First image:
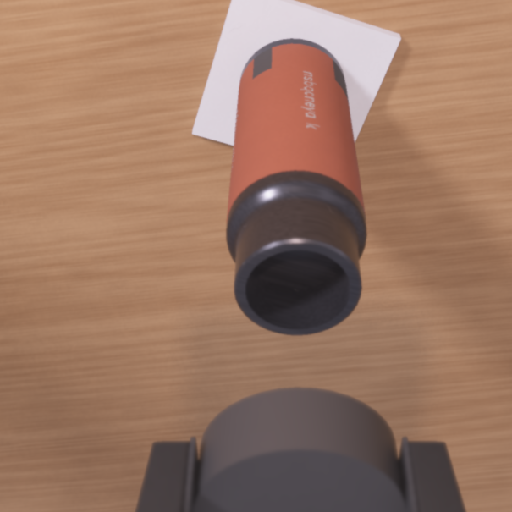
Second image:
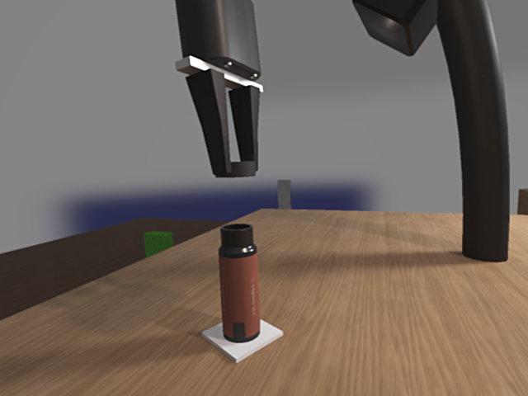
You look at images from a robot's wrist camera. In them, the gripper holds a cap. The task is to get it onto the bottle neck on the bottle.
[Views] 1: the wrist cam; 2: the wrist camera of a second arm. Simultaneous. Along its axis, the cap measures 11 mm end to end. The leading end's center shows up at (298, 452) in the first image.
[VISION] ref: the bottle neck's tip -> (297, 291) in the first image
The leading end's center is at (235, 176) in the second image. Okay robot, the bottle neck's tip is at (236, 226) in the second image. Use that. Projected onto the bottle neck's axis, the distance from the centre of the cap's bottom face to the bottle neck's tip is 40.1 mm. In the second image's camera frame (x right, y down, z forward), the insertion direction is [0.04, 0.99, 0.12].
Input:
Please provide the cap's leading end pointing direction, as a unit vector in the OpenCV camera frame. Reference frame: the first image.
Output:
[0.00, -0.60, 0.80]

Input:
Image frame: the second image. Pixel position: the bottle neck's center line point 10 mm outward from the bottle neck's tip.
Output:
(236, 214)

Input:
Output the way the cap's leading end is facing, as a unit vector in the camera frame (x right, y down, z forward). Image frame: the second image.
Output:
[0.04, 0.99, 0.12]

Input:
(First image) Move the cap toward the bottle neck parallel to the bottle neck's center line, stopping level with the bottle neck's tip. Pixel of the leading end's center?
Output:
(294, 287)

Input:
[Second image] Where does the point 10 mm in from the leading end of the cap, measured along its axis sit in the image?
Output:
(235, 163)

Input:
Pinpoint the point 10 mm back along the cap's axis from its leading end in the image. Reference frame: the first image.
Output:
(299, 507)

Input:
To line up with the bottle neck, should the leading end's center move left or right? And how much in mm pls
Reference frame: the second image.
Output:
left, 1 mm

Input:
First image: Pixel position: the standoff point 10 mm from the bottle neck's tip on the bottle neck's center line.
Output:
(298, 325)

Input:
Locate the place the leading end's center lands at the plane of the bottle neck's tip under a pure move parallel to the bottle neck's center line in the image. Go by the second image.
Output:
(238, 226)
